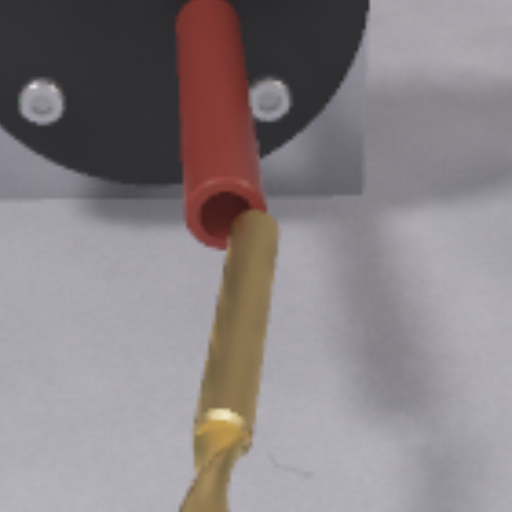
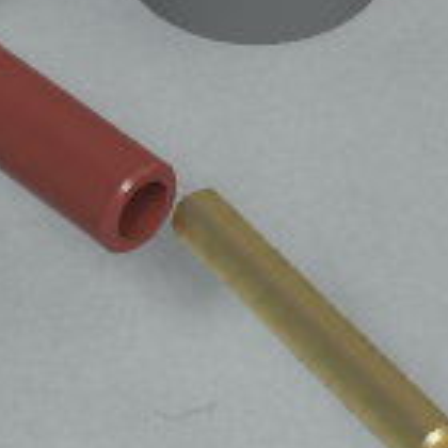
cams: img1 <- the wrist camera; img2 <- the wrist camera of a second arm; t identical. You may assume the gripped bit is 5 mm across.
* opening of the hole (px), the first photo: [225, 215]
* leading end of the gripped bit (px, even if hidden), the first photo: [255, 229]
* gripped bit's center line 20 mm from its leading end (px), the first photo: [236, 349]
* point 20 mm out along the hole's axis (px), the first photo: [237, 333]
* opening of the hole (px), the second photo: [142, 210]
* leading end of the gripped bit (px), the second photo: [191, 209]
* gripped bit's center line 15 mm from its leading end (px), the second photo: [303, 319]
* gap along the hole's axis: 2.8 mm
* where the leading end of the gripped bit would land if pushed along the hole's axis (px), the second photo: [168, 192]
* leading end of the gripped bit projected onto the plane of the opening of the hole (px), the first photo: [253, 214]
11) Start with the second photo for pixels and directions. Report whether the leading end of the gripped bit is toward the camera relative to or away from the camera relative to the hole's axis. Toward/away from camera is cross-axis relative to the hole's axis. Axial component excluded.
away
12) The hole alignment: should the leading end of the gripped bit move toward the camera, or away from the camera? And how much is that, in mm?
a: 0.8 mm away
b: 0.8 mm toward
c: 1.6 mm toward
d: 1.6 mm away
c
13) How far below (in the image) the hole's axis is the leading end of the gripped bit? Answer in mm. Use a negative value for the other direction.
-2.4
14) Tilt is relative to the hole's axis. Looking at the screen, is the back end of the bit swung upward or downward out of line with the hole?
downward
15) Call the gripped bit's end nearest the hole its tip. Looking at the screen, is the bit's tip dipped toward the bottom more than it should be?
No
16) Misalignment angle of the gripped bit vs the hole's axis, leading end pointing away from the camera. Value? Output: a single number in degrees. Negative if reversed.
5
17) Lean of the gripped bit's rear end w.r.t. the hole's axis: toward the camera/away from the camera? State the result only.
toward
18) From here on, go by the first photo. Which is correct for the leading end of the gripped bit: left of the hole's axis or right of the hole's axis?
right
